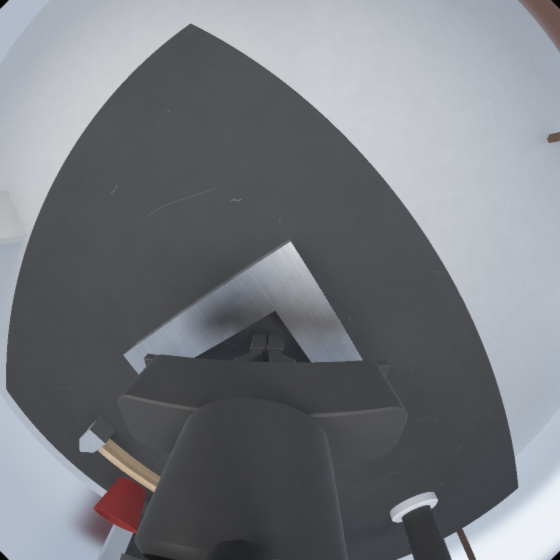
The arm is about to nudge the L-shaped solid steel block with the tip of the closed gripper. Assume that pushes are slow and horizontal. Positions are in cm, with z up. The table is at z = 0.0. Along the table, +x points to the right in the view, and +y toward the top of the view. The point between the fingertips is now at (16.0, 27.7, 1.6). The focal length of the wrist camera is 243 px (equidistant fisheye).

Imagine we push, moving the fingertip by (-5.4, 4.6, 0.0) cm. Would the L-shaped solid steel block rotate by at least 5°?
No.
